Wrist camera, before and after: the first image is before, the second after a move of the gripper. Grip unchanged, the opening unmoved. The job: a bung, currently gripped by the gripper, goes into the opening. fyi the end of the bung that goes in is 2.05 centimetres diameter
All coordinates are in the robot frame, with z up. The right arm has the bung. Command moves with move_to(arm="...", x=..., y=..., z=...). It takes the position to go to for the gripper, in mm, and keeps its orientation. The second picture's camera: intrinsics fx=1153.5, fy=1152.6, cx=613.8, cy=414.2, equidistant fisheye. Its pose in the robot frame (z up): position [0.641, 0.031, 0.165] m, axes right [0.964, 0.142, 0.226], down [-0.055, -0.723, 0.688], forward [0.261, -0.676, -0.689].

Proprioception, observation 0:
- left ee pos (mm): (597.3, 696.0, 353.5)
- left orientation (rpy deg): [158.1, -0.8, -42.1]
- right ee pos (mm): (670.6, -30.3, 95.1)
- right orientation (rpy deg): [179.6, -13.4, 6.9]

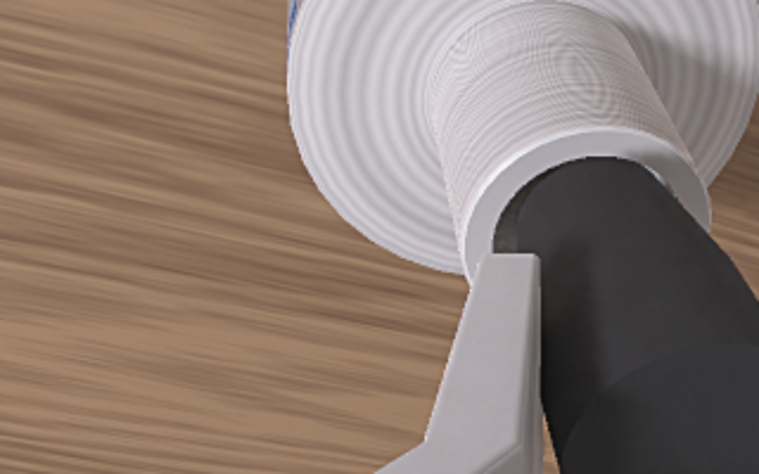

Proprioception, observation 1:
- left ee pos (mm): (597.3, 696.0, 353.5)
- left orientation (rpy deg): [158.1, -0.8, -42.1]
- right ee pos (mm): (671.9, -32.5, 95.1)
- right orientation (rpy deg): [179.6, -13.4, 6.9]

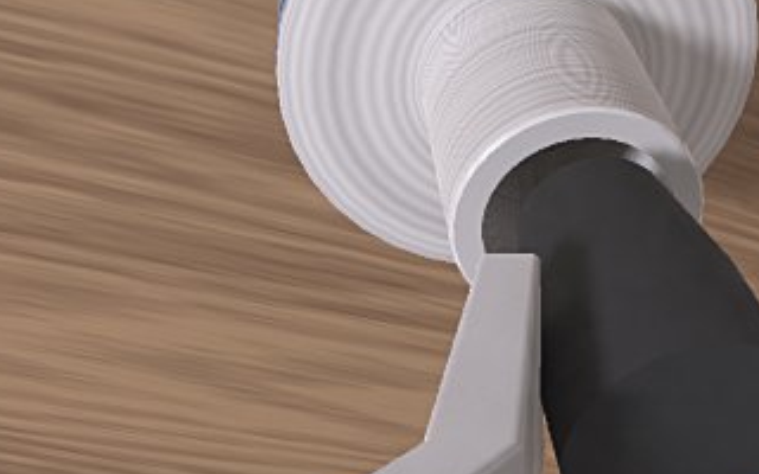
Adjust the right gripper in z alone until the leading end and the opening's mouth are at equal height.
move_to(arm="right", x=671.9, y=-32.5, z=89.3)

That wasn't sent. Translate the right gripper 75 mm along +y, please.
move_to(arm="right", x=671.9, y=42.5, z=95.1)
